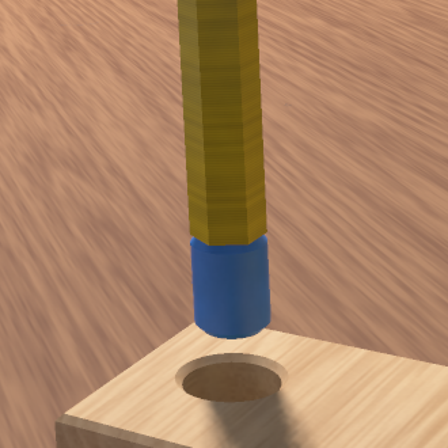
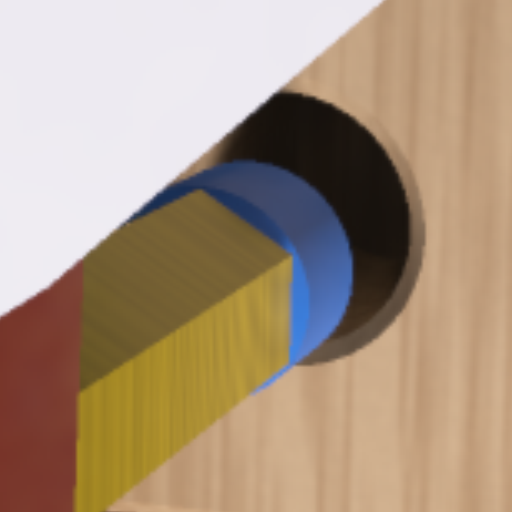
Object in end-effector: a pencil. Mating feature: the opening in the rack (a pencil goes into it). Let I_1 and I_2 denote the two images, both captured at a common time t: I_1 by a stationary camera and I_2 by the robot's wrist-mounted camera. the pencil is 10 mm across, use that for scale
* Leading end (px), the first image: (233, 326)
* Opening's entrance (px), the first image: (231, 376)
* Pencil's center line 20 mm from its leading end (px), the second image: (160, 322)
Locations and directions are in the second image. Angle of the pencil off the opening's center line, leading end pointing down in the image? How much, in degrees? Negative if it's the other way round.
0
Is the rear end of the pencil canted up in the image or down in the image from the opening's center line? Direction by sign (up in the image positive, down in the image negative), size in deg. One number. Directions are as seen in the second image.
0
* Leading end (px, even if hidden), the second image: (257, 261)
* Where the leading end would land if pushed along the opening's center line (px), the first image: (235, 373)
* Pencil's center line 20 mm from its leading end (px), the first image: (225, 179)
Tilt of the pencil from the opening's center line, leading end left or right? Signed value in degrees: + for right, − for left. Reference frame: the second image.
0
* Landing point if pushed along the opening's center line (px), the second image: (284, 244)
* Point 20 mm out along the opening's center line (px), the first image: (224, 230)
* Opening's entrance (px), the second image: (283, 222)
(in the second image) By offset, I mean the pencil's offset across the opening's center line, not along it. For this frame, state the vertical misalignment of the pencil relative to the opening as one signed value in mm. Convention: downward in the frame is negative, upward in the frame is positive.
-1 mm
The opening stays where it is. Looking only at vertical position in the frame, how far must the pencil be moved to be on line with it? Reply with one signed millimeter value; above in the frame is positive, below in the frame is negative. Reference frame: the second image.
+1 mm
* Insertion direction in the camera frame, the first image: [0.06, 0.98, 0.17]
